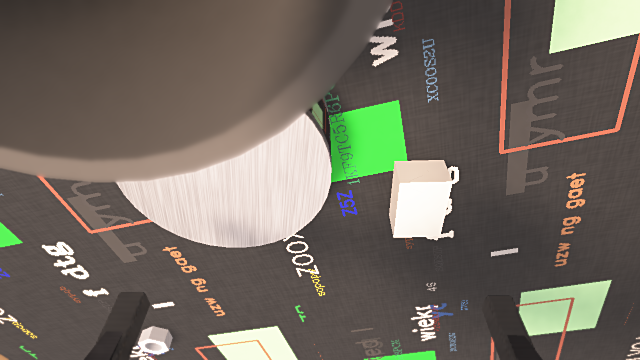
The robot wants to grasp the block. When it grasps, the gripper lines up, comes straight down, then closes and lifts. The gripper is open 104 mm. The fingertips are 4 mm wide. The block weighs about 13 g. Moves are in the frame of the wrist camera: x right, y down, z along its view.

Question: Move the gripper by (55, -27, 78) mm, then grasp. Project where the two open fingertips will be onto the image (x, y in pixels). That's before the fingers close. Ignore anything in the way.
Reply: (323, 199) and (525, 201)

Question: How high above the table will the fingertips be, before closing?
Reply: 5 mm

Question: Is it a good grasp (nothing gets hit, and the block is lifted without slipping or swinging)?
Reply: Yes

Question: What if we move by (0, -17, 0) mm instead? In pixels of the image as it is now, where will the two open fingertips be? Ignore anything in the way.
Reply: (148, 242) and (482, 245)

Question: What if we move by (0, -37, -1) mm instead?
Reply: (148, 177) and (485, 181)
